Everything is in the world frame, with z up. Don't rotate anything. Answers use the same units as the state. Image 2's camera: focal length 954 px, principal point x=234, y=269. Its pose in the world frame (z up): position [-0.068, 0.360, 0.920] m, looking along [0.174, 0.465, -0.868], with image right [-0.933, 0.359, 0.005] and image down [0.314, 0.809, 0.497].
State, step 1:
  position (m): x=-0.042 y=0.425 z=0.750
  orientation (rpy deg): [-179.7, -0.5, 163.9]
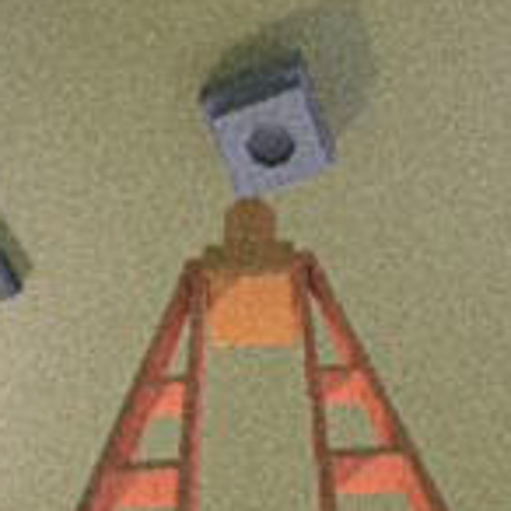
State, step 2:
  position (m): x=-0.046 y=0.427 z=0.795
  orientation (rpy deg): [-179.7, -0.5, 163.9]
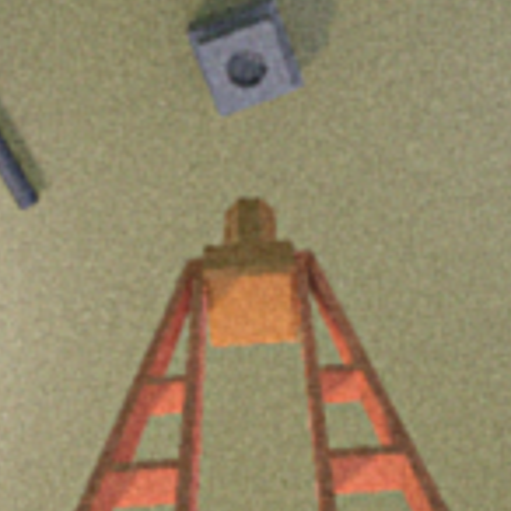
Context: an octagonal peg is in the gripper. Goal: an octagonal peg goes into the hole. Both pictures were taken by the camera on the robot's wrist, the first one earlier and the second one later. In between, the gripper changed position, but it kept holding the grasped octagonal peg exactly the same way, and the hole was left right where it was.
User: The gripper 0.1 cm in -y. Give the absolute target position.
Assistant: x=-0.046 y=0.426 z=0.795

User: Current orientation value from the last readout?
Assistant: [-179.7, -0.5, 163.9]

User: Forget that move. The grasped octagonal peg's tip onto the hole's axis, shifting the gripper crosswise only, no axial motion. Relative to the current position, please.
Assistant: x=-0.001 y=-0.001 z=0.000
